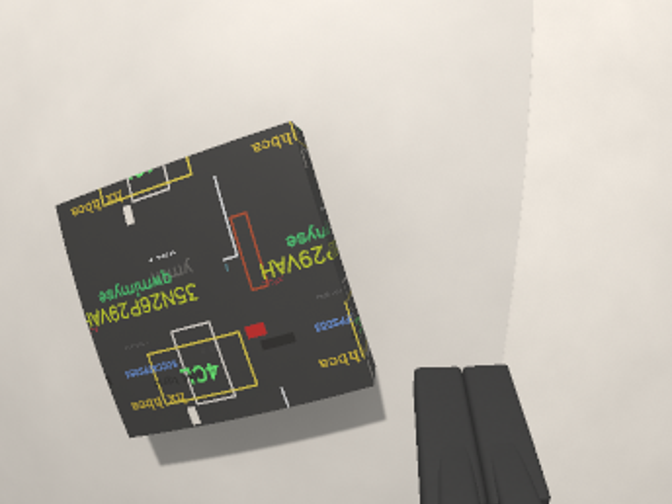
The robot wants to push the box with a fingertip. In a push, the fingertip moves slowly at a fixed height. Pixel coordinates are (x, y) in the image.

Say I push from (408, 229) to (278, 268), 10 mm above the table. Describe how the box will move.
It slides along with almost no turn.
